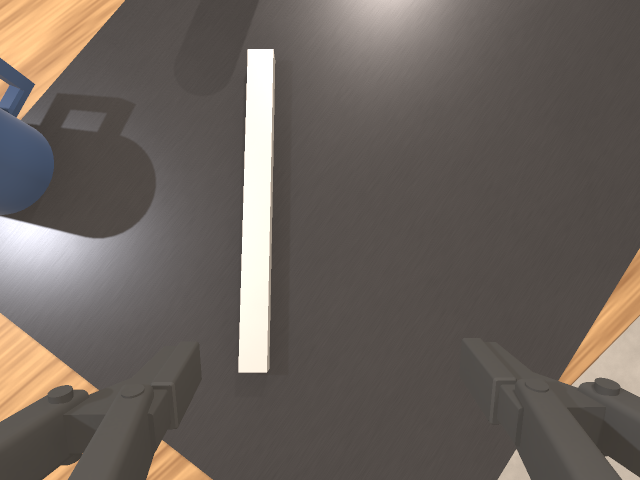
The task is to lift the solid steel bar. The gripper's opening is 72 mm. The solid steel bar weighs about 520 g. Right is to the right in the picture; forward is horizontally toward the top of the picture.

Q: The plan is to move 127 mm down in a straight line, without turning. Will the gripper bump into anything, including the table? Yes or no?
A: No
